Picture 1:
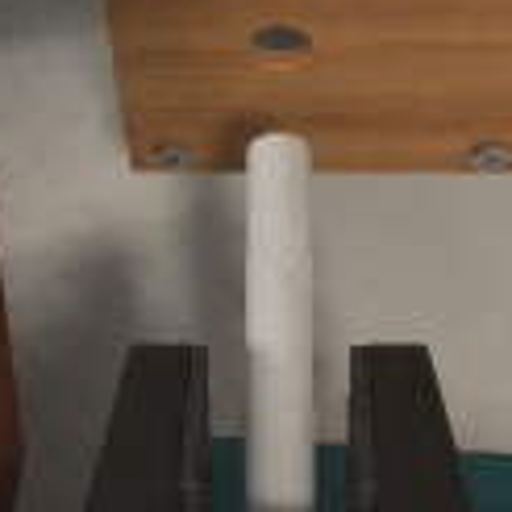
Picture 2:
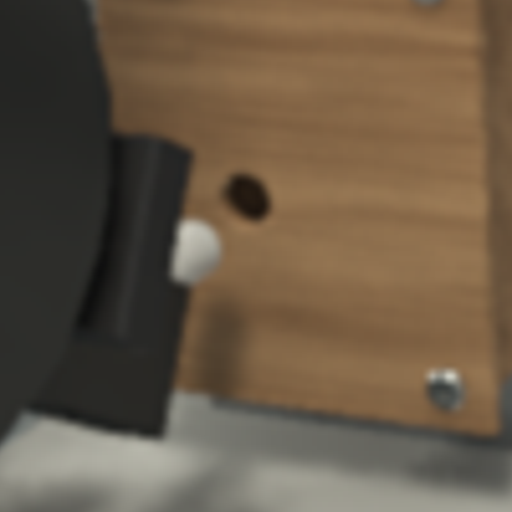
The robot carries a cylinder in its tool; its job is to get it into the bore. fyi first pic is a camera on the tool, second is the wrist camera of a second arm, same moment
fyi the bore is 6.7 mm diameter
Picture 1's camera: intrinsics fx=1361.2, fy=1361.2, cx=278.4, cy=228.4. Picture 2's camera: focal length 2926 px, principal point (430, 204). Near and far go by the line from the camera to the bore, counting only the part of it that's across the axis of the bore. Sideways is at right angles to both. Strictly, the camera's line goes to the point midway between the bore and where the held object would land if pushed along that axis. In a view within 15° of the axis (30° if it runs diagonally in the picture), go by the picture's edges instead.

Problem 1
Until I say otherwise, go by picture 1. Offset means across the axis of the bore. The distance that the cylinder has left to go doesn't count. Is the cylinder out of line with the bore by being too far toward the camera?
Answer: No
